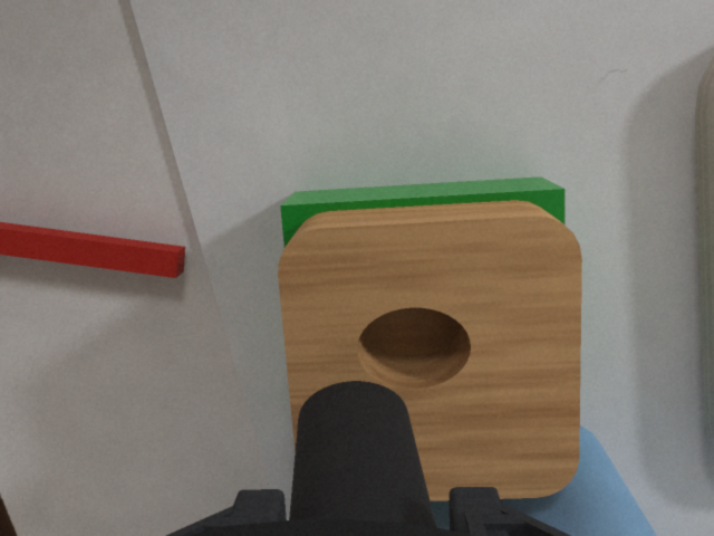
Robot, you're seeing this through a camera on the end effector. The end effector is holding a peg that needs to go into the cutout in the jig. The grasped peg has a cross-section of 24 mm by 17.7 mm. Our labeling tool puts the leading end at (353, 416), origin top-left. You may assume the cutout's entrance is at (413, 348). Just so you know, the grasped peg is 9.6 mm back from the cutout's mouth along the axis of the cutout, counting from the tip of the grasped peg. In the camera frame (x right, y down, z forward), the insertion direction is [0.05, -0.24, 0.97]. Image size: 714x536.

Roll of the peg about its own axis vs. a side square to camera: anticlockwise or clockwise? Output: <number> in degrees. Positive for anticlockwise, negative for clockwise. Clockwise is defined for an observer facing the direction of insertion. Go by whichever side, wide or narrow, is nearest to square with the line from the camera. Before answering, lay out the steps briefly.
Across its leading end, its midline runs from (304, 418) to (401, 413)
Square to the camera, that would run from (304, 420) to (401, 412)
So it's rolled about 1° clockwise
Answer: -1
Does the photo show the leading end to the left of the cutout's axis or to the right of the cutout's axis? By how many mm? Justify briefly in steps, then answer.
Leading end at (353, 416), cutout at (413, 348)
Gap along the axis ≈ 9.6 mm
Pushed straight in, it lands at (355, 397)
Its miss has a component of 56.8 px to the left
Scale that way ≈ 4.35 px/mm
Offset = 56.8 / 4.35 = 13.1 mm
Answer: Left, 13.1 mm
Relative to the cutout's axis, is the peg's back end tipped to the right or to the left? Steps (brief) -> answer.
Leading end at (353, 416)
30 mm back along its center line: (359, 495)
If it were straight, that would be at (343, 493)
The difference has a component of 15.5 px to the right
At about 5.68 px/mm, that's 15.5 / 5.68 = 2.7 mm
Its back end leans asin(2.7 / 30) = 5° that way, so its leading end points to the left
Answer: Right
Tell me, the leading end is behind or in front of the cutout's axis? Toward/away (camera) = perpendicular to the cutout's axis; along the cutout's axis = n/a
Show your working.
Leading end at (353, 416), cutout at (413, 348)
Gap along the axis ≈ 9.6 mm
Pushed straight in, it lands at (355, 397)
Its miss has a component of 50.3 px away from the viewer
Scale that way ≈ 4.06 px/mm
Offset = 50.3 / 4.06 = 12.4 mm
Answer: Behind
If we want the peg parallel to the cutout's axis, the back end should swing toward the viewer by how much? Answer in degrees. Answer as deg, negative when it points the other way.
1
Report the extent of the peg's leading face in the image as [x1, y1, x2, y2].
[304, 383, 401, 447]
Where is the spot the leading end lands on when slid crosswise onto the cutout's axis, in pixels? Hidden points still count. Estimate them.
(414, 364)
